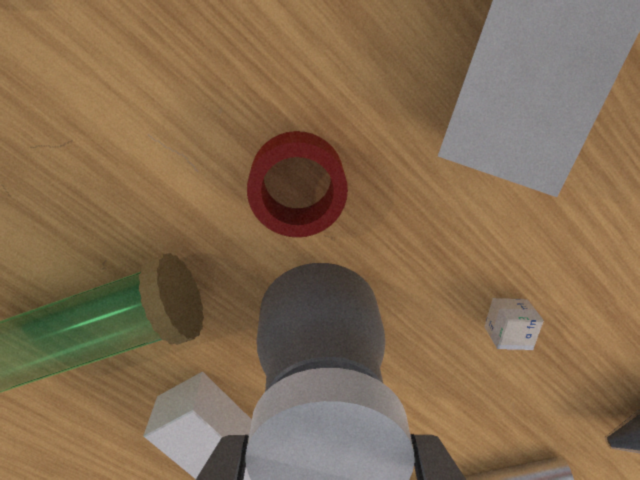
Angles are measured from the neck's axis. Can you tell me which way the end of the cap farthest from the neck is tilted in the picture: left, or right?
Left
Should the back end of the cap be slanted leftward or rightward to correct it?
It should be slanted rightward.
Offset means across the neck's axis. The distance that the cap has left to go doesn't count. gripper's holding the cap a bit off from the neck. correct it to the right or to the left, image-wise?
to the left
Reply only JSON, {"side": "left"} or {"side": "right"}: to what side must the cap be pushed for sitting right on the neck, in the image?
{"side": "left"}
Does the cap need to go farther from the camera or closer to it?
Farther from the camera, by 4.9 mm.
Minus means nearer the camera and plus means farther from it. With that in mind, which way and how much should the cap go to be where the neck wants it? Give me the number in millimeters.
+4.9 mm
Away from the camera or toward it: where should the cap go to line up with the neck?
Away from it
